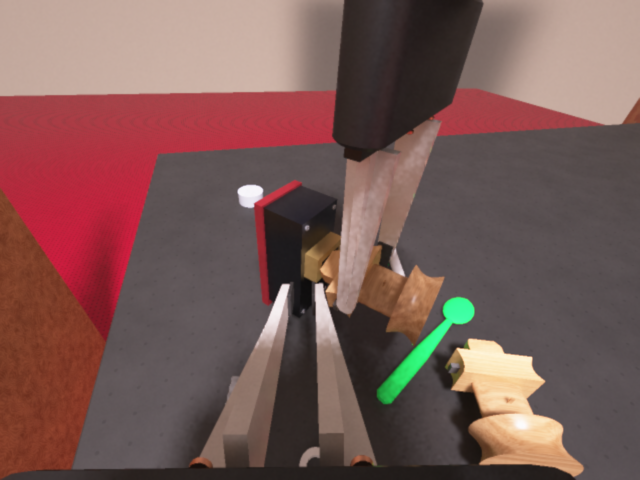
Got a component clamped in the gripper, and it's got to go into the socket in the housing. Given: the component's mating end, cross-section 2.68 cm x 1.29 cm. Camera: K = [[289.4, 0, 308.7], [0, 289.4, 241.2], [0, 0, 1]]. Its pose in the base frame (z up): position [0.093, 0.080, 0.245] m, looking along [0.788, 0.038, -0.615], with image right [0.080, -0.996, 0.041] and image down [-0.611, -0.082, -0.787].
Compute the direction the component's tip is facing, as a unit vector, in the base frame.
[0.48, 0.88, 0.00]
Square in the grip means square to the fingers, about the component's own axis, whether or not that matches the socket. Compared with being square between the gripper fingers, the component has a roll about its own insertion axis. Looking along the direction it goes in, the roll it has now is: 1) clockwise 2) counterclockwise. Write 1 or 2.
2
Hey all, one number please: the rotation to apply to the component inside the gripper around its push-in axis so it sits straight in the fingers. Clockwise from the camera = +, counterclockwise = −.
19°
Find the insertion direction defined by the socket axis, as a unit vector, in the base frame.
[0.51, 0.86, 0.00]
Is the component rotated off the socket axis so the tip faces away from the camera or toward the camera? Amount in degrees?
Toward, 1 degree
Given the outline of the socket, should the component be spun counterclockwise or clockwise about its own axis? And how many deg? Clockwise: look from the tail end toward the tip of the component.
Clockwise, 19 degrees
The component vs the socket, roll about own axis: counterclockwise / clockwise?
Counterclockwise
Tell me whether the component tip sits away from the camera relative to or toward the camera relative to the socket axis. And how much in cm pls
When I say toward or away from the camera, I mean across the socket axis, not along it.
Can't tell exactly from this view: somewhere between 1.20 cm toward and 0.10 cm toward. I'd look again from closer, or from another side.
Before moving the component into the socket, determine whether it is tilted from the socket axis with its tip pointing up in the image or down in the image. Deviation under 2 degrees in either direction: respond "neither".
neither
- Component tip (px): (327, 263)
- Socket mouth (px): (330, 259)
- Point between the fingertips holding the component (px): (365, 284)
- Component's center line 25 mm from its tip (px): (352, 275)
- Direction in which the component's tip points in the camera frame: [-0.83, -0.37, 0.41]
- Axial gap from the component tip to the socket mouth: 0.05 cm
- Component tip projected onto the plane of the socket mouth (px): (326, 263)
